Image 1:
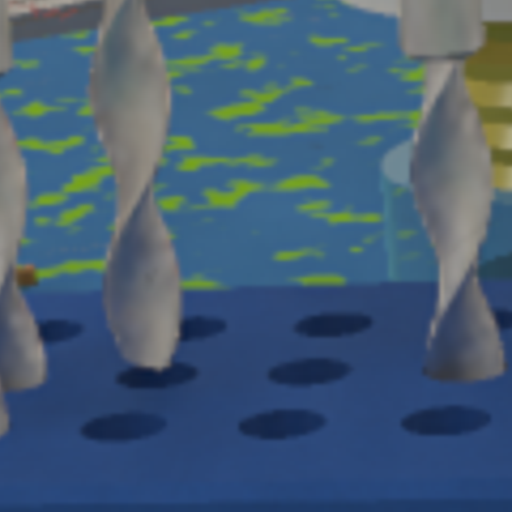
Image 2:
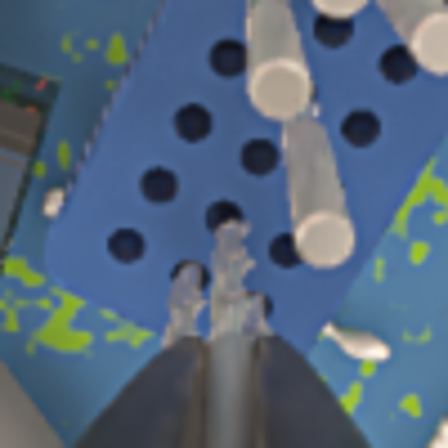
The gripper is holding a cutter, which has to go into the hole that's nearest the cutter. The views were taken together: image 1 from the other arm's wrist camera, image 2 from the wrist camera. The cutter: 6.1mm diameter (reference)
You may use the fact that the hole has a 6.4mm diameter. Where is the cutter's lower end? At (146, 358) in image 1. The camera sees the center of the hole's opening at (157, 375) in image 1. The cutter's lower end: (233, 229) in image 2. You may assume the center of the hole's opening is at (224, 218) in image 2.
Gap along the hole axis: 2 mm
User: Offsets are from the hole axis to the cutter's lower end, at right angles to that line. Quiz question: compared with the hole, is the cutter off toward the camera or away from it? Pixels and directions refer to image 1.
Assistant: Toward it
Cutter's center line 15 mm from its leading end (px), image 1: (133, 165)
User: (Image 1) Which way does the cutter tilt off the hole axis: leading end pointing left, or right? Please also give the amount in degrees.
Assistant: 2 degrees left
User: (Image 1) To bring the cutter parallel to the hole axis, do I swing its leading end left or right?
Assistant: Right
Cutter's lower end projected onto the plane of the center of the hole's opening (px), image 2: (233, 224)
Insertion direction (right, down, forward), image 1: [0.09, 0.96, 0.27]
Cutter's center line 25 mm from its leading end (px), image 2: (232, 291)
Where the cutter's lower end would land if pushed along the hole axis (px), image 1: (148, 383)
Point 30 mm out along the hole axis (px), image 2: (221, 299)
